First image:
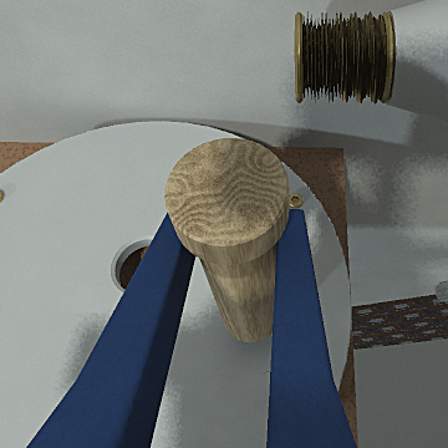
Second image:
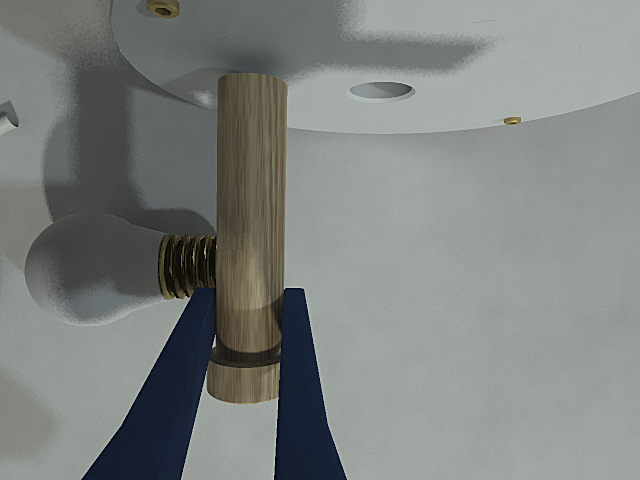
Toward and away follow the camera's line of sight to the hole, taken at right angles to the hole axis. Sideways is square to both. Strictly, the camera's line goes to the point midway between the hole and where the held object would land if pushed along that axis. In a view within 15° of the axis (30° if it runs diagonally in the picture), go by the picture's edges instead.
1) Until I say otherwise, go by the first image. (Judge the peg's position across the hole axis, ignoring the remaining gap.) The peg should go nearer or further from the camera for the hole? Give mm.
Further, 32 mm.
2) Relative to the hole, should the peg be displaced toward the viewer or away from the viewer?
Away from the viewer
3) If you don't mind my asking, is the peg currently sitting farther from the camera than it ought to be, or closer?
closer
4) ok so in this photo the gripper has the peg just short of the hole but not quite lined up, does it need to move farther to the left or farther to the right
farther to the left
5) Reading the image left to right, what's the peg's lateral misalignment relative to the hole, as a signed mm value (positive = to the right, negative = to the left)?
+23 mm
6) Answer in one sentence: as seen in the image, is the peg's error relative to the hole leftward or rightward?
Its error is rightward.
